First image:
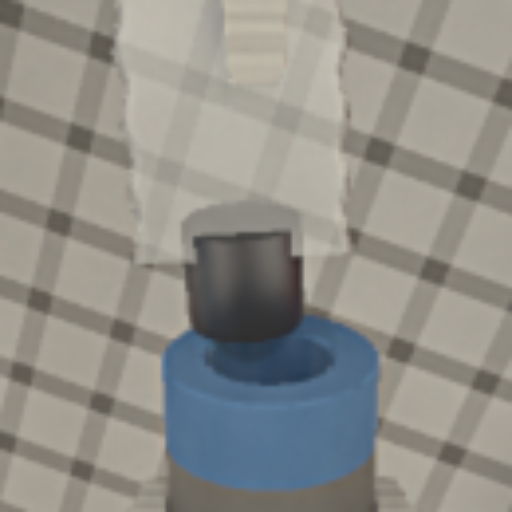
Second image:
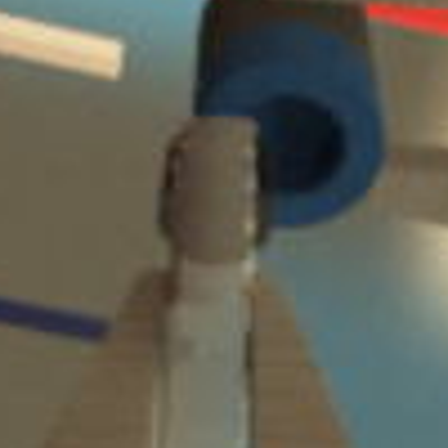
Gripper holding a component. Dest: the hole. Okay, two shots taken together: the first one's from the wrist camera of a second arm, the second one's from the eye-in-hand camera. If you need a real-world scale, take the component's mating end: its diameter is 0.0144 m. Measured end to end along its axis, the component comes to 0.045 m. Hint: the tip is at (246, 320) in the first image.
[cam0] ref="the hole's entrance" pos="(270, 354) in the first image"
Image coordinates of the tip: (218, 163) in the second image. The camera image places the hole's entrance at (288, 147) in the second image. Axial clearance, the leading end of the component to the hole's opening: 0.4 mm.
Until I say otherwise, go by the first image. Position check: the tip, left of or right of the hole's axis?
Left
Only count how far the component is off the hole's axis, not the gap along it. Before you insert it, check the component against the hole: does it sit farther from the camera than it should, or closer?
Farther
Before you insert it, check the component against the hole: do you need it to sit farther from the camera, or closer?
Closer
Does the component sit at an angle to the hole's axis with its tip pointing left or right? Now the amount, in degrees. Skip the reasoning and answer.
2° right
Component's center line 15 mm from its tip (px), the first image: (240, 203)
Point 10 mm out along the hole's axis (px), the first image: (270, 275)
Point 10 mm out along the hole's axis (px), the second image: (289, 187)
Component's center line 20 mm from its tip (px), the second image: (212, 252)
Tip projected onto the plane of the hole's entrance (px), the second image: (218, 162)
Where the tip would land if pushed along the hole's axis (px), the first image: (247, 323)
